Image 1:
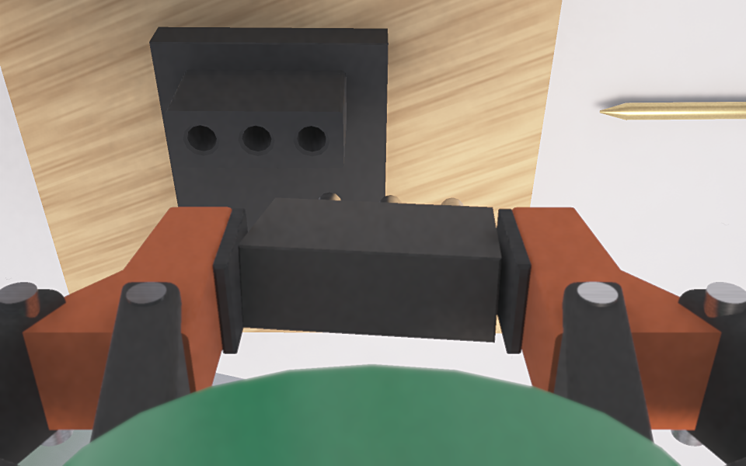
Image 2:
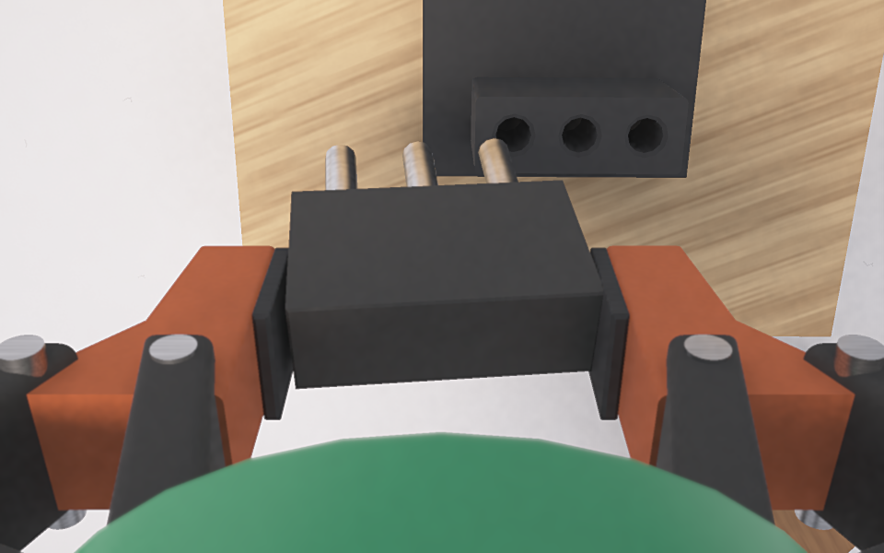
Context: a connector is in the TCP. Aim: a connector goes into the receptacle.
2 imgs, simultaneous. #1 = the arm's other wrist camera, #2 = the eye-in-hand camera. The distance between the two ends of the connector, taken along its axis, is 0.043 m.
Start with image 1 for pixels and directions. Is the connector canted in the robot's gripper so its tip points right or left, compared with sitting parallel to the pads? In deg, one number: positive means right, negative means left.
6

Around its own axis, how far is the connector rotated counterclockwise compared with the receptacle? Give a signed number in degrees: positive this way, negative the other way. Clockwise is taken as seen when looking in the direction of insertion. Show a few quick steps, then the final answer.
Across its tip, its midline runs from (319, 203) to (463, 209)
Matched to the receptacle, that would run from (319, 203) to (463, 210)
So it's rolled about 0°
Answer: 0

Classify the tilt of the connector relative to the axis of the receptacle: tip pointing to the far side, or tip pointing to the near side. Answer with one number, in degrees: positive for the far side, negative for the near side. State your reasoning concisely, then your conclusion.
If it were straight, the connector would be seen about 34° from end-on
It's seen about 17° from end-on
Its back end leans 34 - 17 = 17° to the near side, so its tip points to the far side
Answer: 17

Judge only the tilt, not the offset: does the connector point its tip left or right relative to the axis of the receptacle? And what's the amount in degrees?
8 degrees right
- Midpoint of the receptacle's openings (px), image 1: (256, 140)
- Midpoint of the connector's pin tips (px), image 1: (390, 206)
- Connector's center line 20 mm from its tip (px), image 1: (381, 240)
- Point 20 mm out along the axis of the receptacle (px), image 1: (243, 189)
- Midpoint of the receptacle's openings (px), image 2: (580, 136)
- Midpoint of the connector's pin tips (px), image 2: (417, 154)
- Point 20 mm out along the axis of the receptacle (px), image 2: (598, 164)
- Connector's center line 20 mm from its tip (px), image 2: (429, 229)
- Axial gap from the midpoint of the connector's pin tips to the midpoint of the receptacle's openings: 22.6 mm
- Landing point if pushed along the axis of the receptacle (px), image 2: (420, 124)
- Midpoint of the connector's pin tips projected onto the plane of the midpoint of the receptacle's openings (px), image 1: (388, 149)

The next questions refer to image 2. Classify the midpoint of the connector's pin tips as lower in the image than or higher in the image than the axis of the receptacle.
Higher

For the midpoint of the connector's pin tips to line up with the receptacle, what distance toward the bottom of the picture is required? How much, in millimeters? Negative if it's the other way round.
2.2
